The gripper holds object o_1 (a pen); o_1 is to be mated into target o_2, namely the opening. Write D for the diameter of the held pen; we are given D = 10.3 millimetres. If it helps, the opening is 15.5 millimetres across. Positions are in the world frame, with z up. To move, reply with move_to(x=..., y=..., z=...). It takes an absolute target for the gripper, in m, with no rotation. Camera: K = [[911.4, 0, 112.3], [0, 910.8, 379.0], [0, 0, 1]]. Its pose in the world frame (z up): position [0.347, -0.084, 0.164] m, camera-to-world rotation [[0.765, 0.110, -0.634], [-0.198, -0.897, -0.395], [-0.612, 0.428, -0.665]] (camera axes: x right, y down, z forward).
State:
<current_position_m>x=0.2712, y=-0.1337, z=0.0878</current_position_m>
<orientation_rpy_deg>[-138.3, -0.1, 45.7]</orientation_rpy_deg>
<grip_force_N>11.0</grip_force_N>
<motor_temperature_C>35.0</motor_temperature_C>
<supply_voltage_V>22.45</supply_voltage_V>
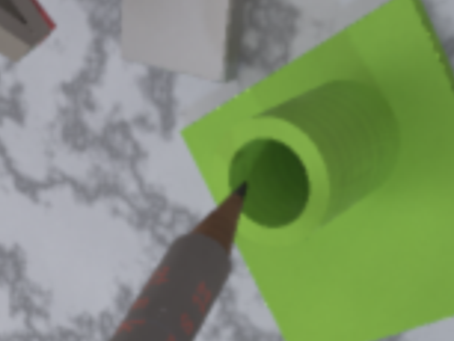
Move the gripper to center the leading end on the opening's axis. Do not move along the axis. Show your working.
Now at x=0.2712, y=-0.1337, z=0.0878
Move by x=0.0042, y=-0.0001, z=0.0000
x: 0.2712 + 0.0042 = 0.2754
y: -0.1337 - 0.0001 = -0.1338
z: 0.0878 + 0.0000 = 0.0878
Answer: move_to(x=0.2754, y=-0.1338, z=0.0878)
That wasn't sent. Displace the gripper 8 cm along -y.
move_to(x=0.2712, y=-0.2137, z=0.0878)
